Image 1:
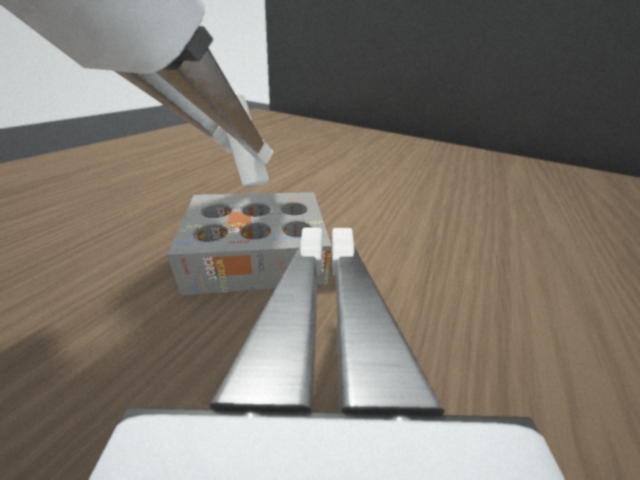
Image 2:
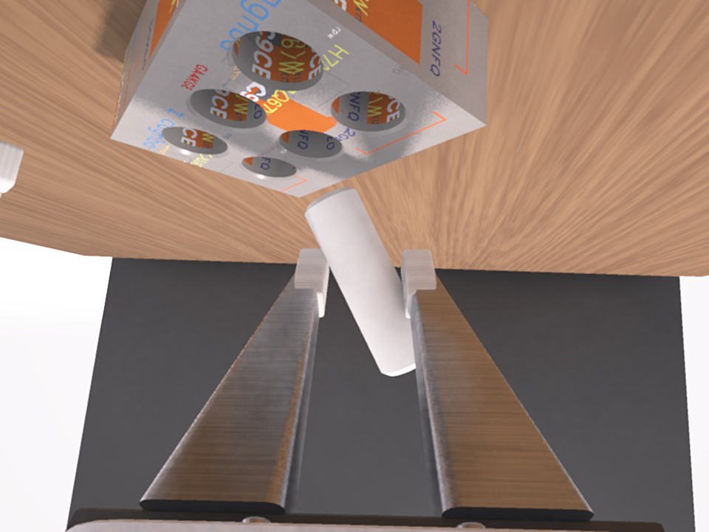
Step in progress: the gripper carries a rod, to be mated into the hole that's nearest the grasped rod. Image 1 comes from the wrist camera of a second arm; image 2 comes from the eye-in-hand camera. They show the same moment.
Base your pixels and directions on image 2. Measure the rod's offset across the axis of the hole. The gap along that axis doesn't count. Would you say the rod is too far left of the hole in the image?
No

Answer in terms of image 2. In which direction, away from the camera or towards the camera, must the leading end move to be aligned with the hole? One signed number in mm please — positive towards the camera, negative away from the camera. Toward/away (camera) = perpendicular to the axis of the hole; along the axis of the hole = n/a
6.4

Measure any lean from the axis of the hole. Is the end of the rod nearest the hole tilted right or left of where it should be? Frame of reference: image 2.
left

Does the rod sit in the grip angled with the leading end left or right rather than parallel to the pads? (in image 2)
Left

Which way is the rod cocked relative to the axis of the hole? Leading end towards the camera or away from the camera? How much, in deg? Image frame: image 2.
Towards, 3.9°
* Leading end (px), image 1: (256, 185)
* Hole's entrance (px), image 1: (256, 208)
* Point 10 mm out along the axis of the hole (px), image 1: (255, 196)
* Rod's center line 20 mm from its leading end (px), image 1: (248, 158)
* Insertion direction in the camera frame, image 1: [-0.06, 0.81, 0.58]
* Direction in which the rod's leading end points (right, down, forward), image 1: [0.26, 0.95, 0.17]
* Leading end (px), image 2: (328, 198)
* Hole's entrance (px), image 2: (310, 147)
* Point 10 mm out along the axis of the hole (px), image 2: (307, 175)
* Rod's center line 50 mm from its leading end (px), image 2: (392, 329)
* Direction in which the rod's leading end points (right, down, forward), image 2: [-0.44, -0.90, 0.02]
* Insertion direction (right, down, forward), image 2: [0.07, -0.99, 0.16]
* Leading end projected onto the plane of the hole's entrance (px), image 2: (331, 157)
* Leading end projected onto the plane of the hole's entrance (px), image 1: (258, 202)

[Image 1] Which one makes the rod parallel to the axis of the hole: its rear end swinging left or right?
Right

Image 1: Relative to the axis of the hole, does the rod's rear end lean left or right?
Left

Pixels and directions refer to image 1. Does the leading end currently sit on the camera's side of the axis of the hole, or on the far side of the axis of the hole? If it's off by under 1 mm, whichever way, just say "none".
Far side
